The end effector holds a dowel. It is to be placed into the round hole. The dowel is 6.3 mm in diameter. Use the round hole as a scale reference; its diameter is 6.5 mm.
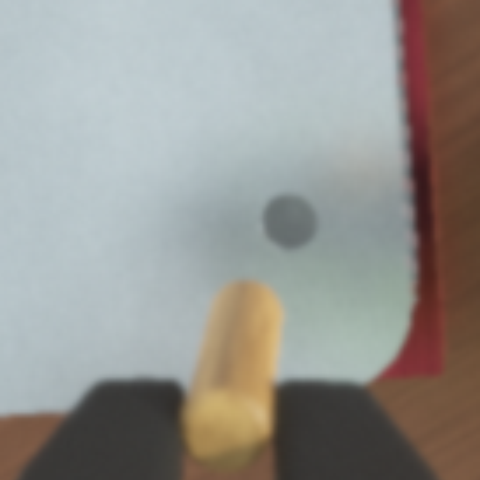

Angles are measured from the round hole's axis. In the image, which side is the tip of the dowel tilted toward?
Left
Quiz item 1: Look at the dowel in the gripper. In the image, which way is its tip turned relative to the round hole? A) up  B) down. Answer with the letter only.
A
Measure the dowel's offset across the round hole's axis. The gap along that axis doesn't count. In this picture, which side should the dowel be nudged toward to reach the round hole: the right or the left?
It should be nudged toward the left.
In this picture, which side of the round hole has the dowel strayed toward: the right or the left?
It has strayed toward the right.
